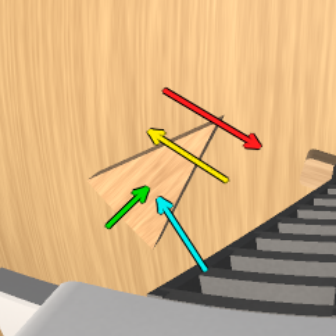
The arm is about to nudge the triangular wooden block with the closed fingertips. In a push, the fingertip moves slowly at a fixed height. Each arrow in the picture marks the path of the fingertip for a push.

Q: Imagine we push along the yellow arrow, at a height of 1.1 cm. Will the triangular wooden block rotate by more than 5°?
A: Yes.
